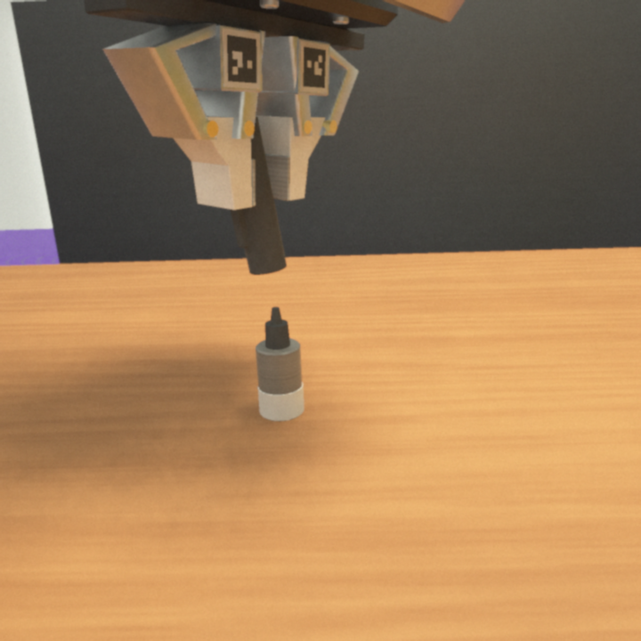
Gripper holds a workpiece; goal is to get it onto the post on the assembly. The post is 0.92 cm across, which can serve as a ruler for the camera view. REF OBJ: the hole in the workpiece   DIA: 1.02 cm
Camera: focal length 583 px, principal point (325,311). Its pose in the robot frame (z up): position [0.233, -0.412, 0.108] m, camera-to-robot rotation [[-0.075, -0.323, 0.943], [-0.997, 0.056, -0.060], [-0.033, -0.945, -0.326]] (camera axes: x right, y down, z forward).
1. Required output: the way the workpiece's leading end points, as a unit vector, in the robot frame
[-0.03, -0.13, -0.99]
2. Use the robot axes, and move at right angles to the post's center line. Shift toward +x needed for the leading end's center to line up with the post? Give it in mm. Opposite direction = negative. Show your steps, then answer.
Move to the right ≈ 1.6 mm, along [0.03, -1.00, 0.00]
Move away from the viewer ≈ -7.7 mm, along [1.00, 0.03, 0.00]
x: 1.6 × 0.03 + -7.7 × 1.0 = -7.7 mm
So: -7.7
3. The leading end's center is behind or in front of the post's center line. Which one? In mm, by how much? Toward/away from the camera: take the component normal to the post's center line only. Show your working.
Leading end at (268,269), post at (275,307)
Gap along the axis ≈ 12.2 mm
Pushed straight on, it lands at (270,301)
Its miss has a component of 6.5 px away from the viewer
Scale that way ≈ 0.85 px/mm
Offset = 6.5 / 0.85 = 7.6 mm
So: 7.6 mm behind
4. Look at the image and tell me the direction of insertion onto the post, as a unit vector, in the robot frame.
[0.00, 0.00, -1.00]
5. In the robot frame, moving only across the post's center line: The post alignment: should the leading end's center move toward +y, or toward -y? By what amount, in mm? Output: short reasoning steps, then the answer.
Move to the right ≈ 1.6 mm, along [0.03, -1.00, 0.00]
Move away from the viewer ≈ -7.7 mm, along [1.00, 0.03, 0.00]
y: 1.6 × -1.0 + -7.7 × 0.03 = -1.8 mm
So: 1.8 mm -y
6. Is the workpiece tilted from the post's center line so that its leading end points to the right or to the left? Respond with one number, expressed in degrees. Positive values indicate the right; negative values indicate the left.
8
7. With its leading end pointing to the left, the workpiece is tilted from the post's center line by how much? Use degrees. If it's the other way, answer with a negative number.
-8
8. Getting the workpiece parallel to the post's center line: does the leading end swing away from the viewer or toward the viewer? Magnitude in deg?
2° away
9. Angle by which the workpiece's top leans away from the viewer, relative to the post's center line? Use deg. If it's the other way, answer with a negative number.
2
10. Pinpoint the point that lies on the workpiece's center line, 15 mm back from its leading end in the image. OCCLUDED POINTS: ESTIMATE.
(260,229)
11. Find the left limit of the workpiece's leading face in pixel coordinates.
(249,273)
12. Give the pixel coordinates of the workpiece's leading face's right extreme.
(286,266)
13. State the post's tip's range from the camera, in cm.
20.9 cm
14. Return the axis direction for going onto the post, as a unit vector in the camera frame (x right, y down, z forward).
[0.03, 0.94, 0.33]
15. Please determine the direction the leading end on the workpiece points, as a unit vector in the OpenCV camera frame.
[0.17, 0.94, 0.30]
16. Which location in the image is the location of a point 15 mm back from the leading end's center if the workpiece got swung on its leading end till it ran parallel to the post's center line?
(265,228)
